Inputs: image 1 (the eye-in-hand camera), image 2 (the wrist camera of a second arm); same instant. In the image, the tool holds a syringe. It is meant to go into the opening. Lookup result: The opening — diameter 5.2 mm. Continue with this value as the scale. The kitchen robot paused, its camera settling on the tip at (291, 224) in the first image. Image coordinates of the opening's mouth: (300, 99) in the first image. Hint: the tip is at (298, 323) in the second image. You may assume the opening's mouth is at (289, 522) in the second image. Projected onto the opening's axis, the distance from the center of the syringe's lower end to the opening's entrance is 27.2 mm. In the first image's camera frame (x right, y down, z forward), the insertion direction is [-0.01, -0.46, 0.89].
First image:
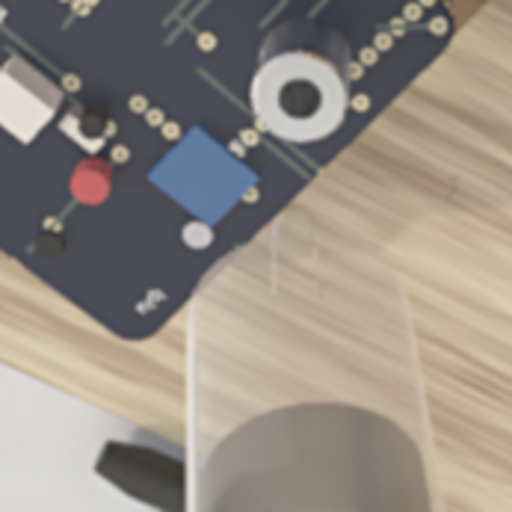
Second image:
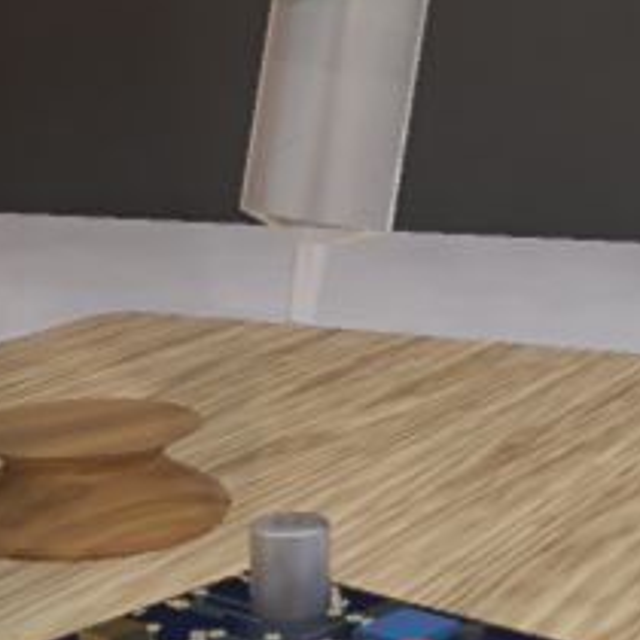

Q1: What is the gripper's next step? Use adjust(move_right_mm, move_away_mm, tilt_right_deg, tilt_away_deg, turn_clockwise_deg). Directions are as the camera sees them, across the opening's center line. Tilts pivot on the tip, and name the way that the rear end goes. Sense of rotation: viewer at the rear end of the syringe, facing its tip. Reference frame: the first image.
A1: adjust(-0.9, -1.9, -8, -10, 0)
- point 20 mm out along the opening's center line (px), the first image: (289, 174)
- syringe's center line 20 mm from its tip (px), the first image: (303, 363)
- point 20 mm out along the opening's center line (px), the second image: (285, 378)
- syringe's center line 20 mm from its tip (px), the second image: (322, 175)
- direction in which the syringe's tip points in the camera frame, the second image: [-0.16, 0.98, 0.07]
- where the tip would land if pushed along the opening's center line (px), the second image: (304, 520)
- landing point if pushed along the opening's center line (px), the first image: (305, 115)

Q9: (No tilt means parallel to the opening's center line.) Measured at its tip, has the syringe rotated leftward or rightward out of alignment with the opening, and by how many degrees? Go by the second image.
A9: Leftward, 11°

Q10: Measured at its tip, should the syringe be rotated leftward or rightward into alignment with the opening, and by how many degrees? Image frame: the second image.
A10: Rightward, 11°
